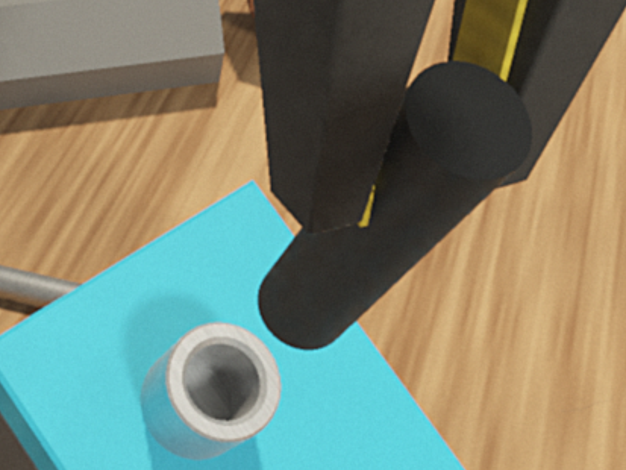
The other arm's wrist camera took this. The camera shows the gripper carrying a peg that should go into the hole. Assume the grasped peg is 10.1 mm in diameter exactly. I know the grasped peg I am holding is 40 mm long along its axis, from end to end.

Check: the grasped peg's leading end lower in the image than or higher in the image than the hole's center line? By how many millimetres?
1.5 mm lower
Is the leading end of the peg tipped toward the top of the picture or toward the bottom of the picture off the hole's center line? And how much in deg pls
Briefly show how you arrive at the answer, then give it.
Leading end at [303, 304]
30 mm back along its center line: [415, 178]
If it were straight, that would be at [443, 196]
The difference has a component of 15.4 px toward the top of the picture
At about 11.26 px/mm, that's 15.4 / 11.26 = 1.4 mm
Its tail end leans asin(1.4 / 30) = 3° that way, so its leading end points toward the bottom of the picture
Answer: 3° down
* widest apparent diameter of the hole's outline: 80 px
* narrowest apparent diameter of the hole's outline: 72 px
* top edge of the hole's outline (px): [224, 342]
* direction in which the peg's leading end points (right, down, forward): [-0.22, 0.44, 0.87]
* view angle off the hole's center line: 23°
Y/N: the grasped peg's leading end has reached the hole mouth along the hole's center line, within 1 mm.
no
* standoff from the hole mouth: 38.7 mm
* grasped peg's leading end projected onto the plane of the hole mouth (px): [194, 388]
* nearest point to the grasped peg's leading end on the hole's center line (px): [341, 295]
